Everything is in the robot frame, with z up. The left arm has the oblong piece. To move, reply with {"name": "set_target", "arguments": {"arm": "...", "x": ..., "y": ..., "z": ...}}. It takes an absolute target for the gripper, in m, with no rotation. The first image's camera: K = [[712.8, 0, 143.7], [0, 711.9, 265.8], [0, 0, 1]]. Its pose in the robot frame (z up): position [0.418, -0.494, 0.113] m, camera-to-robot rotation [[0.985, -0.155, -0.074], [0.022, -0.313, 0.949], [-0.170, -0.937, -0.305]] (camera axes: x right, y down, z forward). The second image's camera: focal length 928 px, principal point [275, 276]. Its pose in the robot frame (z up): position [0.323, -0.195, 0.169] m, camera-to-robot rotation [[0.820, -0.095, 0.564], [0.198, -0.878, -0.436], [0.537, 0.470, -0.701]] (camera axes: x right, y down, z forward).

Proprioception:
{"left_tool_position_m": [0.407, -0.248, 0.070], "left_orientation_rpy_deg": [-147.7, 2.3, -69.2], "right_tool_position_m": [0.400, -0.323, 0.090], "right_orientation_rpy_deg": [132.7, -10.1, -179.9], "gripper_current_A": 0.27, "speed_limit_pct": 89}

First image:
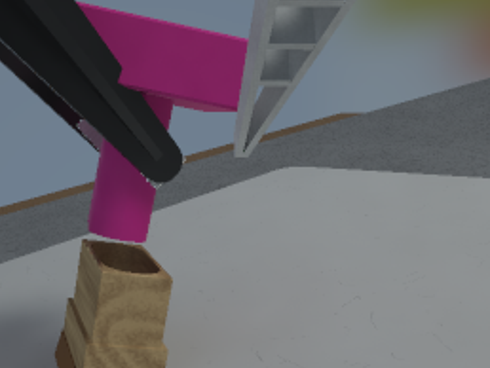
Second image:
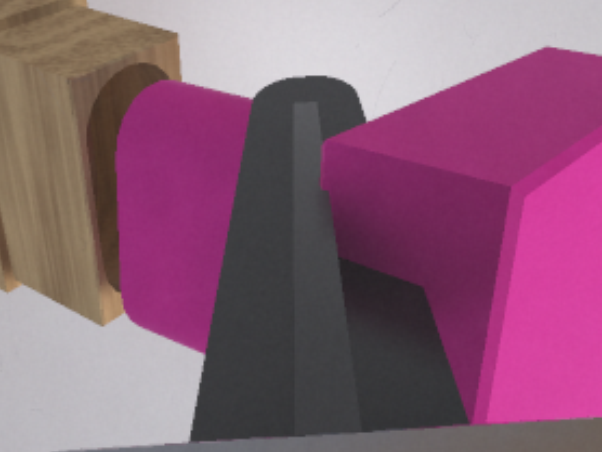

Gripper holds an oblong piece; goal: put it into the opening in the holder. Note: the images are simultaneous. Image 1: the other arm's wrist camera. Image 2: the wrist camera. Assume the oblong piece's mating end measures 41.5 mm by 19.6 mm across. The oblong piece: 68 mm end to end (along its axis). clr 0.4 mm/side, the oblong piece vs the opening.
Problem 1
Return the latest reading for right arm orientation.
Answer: [132.7, -10.1, -179.9]
